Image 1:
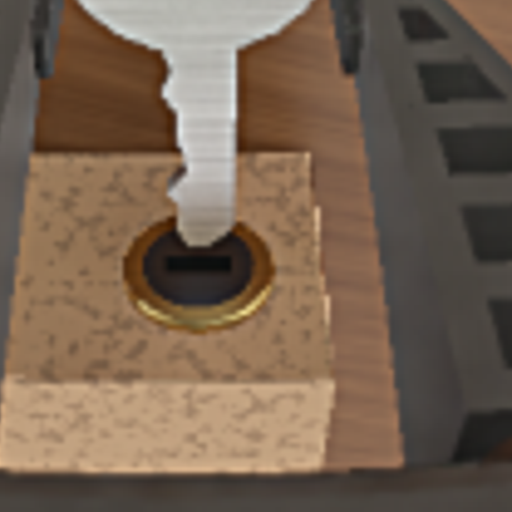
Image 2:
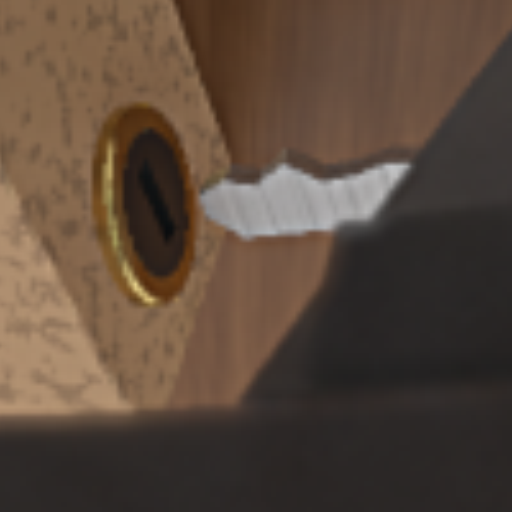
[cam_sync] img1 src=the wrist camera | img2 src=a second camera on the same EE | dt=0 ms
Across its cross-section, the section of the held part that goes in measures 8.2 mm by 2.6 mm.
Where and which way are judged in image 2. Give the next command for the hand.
It's lined up and straight, so slide it straight in.
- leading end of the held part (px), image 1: [198, 237]
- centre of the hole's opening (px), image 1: [198, 264]
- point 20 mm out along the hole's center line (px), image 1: [197, 150]
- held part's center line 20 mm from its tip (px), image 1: [197, 115]
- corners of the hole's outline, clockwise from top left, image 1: [164, 256], [232, 255], [232, 273], [164, 273]
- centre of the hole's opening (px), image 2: [156, 203]
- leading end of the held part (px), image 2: [206, 197]
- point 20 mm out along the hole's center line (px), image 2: [356, 181]
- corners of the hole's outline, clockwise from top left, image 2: [145, 158], [175, 227], [168, 247], [136, 177]
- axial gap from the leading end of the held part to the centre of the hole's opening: 5.2 mm
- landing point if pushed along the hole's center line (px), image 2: [156, 203]
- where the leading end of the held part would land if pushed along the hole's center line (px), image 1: [198, 264]
